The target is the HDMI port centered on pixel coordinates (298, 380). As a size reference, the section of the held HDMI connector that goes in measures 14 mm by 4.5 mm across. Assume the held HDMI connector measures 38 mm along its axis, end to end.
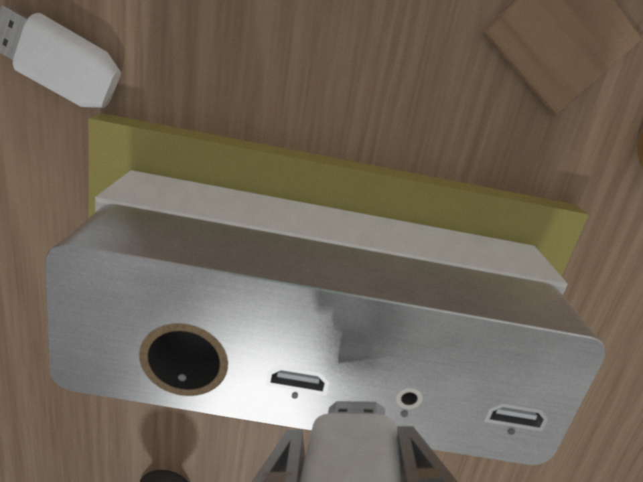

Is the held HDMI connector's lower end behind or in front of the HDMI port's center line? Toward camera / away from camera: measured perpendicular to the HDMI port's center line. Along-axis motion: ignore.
behind
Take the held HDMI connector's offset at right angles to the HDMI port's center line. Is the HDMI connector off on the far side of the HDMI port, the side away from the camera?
Yes
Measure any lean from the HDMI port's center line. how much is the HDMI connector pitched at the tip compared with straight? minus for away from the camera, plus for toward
-9°
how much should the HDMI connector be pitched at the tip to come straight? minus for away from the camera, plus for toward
+9°
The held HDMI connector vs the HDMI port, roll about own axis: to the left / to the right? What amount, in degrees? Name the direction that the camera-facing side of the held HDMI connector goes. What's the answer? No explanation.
14° left
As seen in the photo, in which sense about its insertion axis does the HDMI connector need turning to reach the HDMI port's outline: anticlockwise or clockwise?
clockwise
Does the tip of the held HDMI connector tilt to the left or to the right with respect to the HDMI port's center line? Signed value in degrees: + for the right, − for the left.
6
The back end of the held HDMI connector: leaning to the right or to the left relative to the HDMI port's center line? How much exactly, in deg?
6° left
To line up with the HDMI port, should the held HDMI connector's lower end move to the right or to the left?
left
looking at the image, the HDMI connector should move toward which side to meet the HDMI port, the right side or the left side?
the left side
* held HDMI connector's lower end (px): (356, 408)
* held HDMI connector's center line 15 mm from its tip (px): (353, 447)
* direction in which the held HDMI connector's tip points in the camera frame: [0.12, -0.25, 0.96]
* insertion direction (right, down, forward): [0.02, -0.41, 0.91]
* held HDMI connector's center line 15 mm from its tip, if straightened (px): (359, 456)
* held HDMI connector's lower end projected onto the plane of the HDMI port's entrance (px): (355, 385)
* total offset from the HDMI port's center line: 15.3 mm
